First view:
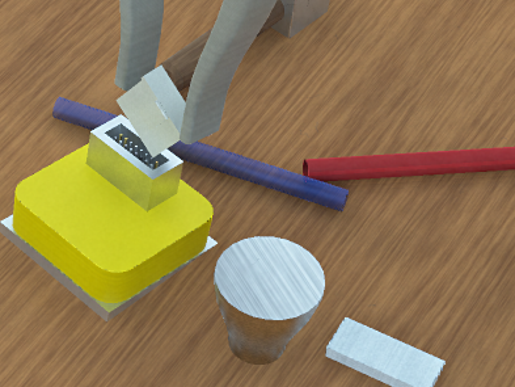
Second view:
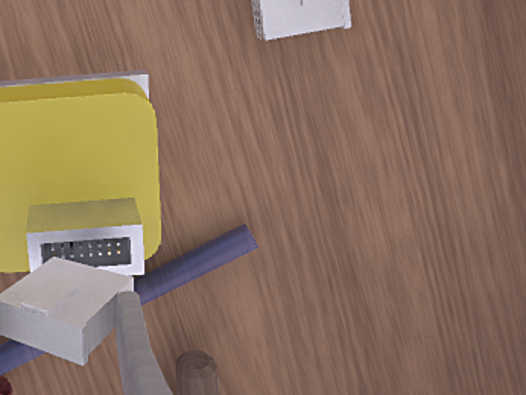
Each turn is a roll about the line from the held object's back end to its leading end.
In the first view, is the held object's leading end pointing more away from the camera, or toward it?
away

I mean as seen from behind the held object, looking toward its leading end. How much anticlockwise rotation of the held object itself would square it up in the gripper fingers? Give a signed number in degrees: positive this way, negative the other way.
-2.1
